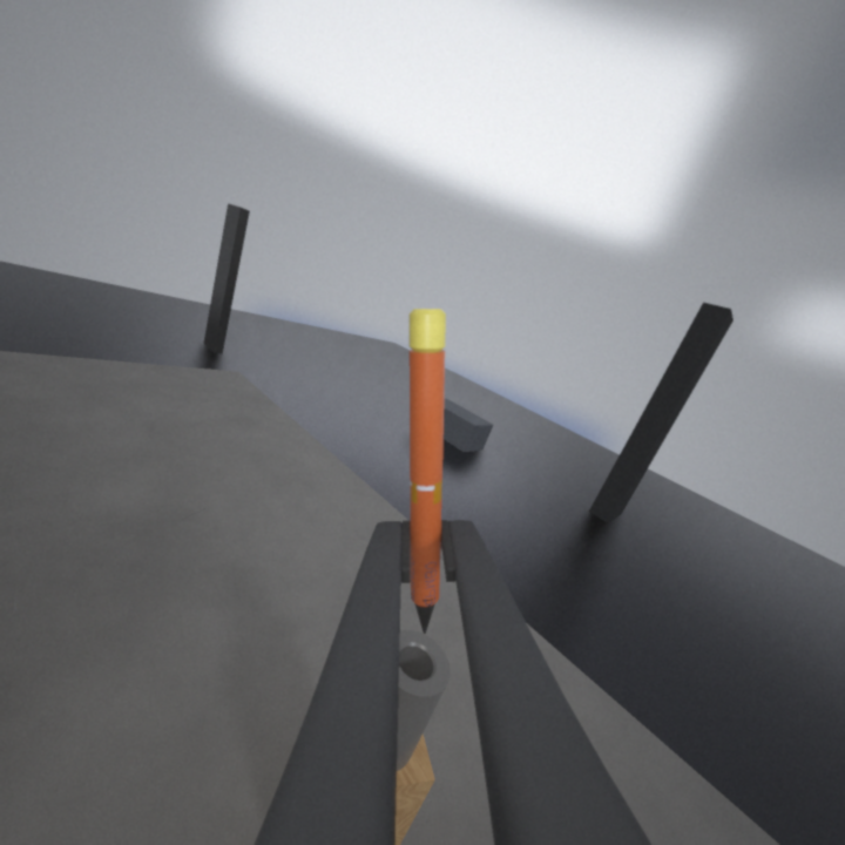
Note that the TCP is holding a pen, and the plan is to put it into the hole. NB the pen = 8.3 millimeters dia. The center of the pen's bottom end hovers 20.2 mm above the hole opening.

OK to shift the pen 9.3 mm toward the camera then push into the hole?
Not yet. That move goes the wrong way. Swing the pen's back end 17.8° right and 6.8° away from the camera, pivoting on its bottom. Shift the pen 9.3 mm away from the camera. Then push it straight in.
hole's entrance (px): (416, 660)
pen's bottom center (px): (424, 632)
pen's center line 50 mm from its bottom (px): (426, 479)
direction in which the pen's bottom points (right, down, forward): [-0.01, 0.95, 0.31]
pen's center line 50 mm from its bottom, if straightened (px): (489, 489)
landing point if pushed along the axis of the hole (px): (403, 680)
